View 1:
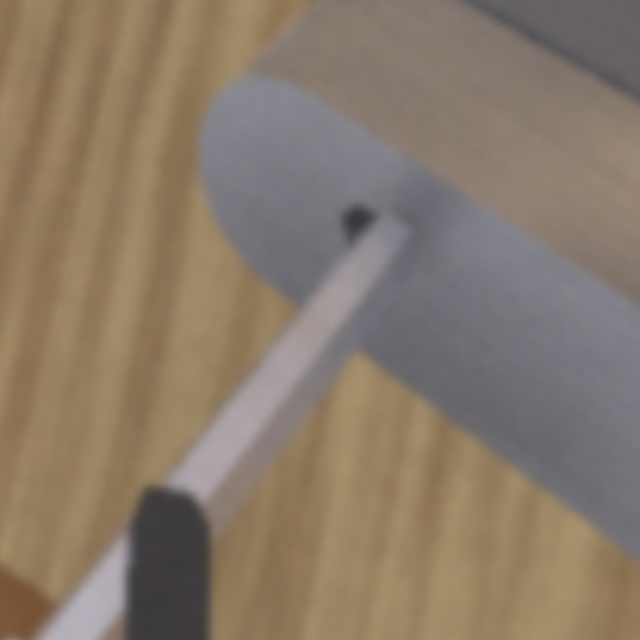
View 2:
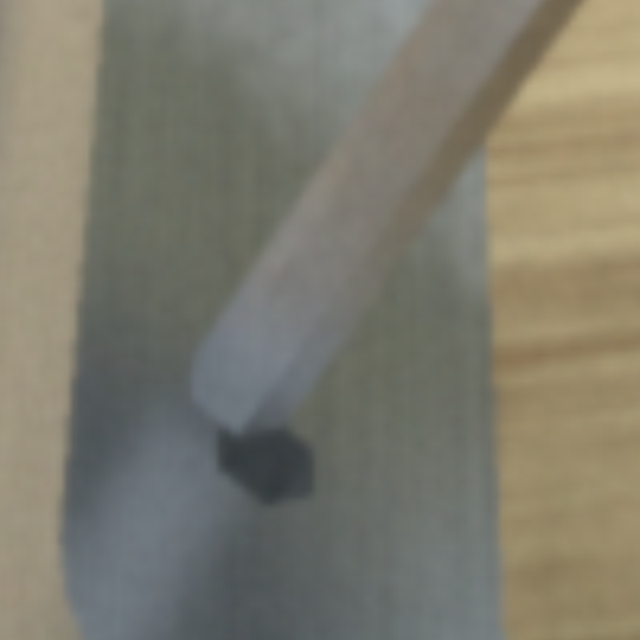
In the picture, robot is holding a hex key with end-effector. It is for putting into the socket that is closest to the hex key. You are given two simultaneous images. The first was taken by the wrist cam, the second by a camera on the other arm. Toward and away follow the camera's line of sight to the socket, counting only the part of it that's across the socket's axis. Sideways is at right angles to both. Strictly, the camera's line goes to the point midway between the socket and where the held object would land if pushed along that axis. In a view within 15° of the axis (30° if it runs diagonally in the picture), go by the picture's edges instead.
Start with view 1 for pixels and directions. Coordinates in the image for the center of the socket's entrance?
(367, 234)
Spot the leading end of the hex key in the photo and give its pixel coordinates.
(396, 240)
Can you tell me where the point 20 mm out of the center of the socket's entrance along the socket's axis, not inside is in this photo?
(244, 392)
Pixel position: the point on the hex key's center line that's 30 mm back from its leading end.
(192, 502)
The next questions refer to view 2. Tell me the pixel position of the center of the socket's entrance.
(267, 458)
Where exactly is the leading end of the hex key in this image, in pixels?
(235, 395)
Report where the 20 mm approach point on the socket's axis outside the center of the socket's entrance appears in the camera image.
(449, 185)
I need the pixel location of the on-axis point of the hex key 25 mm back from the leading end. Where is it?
(470, 53)
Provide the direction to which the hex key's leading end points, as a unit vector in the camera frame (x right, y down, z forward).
[-0.46, 0.67, 0.59]
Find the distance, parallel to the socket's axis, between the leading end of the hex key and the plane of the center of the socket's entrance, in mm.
1 mm
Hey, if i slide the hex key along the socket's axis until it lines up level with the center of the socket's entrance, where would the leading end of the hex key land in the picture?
(230, 403)
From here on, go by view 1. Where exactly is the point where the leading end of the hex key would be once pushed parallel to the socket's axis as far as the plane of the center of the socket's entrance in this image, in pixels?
(399, 235)
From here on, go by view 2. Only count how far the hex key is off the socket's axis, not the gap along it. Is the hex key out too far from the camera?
Yes
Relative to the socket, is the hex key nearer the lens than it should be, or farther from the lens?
Farther
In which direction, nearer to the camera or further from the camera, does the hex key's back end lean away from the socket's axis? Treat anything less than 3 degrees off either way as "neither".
neither
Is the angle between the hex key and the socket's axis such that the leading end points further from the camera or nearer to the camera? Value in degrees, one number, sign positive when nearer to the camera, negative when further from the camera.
-1
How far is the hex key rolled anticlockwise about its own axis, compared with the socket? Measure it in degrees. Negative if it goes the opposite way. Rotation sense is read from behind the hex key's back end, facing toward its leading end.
1
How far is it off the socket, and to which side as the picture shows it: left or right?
3 mm to the left
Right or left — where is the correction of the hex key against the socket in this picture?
Right
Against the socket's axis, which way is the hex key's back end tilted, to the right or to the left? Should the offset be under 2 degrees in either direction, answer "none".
none
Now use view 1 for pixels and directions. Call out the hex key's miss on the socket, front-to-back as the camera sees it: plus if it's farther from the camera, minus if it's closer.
-3 mm
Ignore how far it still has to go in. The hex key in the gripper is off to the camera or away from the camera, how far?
To the camera, 3 mm.
